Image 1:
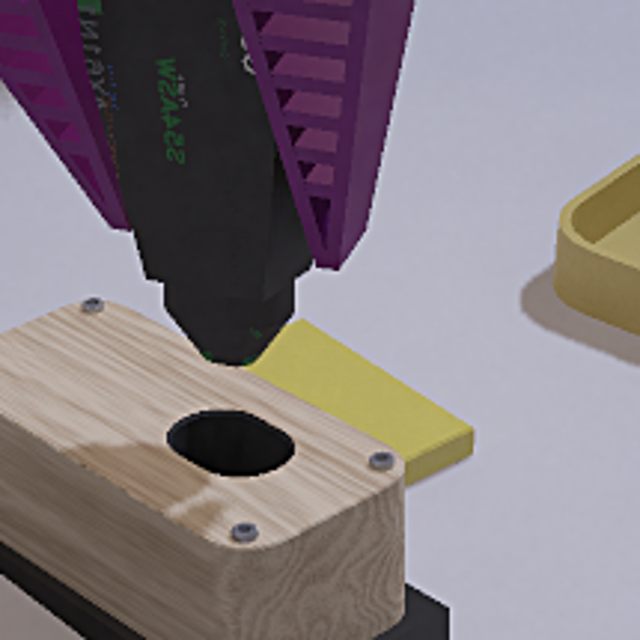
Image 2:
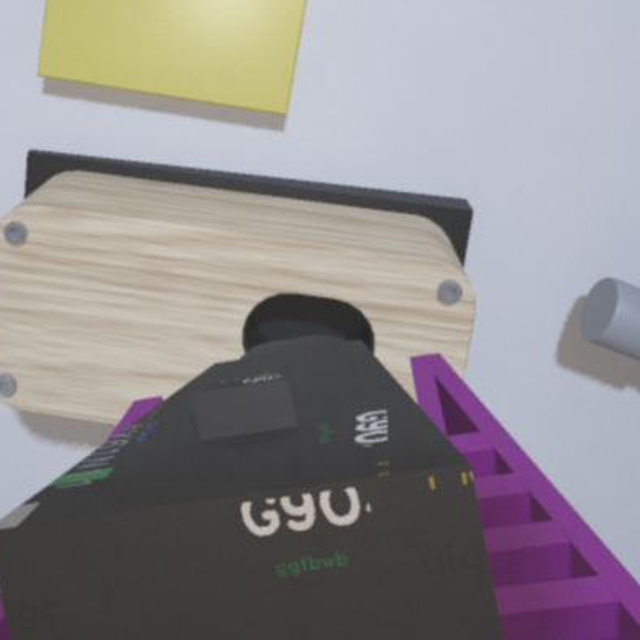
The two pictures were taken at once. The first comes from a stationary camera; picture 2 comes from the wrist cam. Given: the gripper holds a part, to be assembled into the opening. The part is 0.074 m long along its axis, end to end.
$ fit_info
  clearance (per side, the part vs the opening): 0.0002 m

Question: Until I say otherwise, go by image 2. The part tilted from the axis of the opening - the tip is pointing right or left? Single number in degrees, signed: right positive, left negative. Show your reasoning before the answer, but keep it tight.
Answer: Tip at [303, 367]
50 mm back along its center line: [277, 521]
If it were straight, that would be at [296, 556]
The difference has a component of 19.8 px left
At about 8.72 px/mm, that's 19.8 / 8.72 = 2.3 mm
Its back end leans asin(2.3 / 50) = 3° that way, so its tip points right
=> 3
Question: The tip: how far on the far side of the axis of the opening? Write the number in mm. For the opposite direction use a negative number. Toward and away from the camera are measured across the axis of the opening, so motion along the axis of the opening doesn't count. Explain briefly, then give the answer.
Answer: Image 2: tip at [303, 367], opening at [308, 341]
Image 1: tip at [230, 357], opening at [230, 442]
Let g be the gap along the axis, d the offset away from image 2's camera, and s the offset to the right in image 2
s ≈ -0.7 mm
In image 2 it looks 4.5 mm out along the axis: 0.4 g + 0.92 d + 0.01 s = 4.5
In image 1 it looks 14.6 mm out along the axis: 0.86 g - 0.36 d - 0.37 s = 14.6
Solving: g = 15.8 mm, d = -2.0 mm
=> -2.0
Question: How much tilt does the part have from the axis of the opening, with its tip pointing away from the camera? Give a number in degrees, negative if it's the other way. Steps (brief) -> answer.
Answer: Tip at [303, 367]
50 mm back along its center line: [277, 521]
If it were straight, that would be at [296, 556]
The difference has a component of 32.7 px closer to the camera
At about 7.79 px/mm, that's 32.7 / 7.79 = 4.2 mm
Its back end leans asin(4.2 / 50) = 5° that way, so its tip points farther from the camera
=> 5
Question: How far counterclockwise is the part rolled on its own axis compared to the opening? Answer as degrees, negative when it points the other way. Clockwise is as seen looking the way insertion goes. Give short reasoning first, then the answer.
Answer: Across its tip, its midline runs from [275, 372] to [331, 363]
Matched to the opening, that would run from [274, 363] to [331, 372]
So it's rolled about 19° counterclockwise
=> 19
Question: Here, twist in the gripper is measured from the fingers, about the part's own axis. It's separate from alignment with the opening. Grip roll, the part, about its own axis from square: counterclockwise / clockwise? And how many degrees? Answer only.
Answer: 0°
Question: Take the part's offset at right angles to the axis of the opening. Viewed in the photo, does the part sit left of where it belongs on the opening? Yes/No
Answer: Yes
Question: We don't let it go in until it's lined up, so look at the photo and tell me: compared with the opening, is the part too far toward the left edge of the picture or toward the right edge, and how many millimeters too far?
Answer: Toward the left edge, 0.7 mm
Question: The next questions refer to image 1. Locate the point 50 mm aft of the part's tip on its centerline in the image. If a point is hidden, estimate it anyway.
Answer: [223, 69]
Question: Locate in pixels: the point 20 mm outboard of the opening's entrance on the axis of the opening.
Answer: [224, 341]
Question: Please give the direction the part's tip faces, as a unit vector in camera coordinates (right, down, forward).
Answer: [0.05, 0.84, 0.54]
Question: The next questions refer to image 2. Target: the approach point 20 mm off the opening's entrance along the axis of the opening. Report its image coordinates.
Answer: [307, 389]
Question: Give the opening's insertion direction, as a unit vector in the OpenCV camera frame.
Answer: [0.08, -0.19, 0.98]
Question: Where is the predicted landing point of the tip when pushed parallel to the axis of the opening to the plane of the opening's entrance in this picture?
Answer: [304, 330]
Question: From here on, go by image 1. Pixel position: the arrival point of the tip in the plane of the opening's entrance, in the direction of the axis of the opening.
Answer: [235, 436]
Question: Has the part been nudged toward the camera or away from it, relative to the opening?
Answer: Away from it
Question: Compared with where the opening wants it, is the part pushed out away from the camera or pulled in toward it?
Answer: Pushed out
